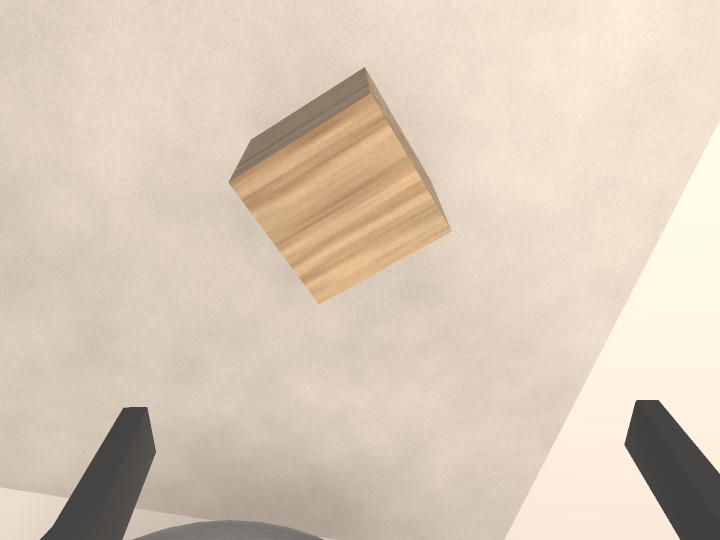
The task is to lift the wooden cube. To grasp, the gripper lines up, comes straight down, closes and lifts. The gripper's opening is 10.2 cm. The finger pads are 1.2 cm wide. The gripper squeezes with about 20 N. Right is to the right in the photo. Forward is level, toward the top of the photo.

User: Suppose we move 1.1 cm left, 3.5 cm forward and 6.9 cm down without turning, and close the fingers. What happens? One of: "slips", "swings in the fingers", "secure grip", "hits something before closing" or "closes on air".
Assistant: secure grip

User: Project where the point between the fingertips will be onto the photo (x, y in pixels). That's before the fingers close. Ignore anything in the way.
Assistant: [340, 169]
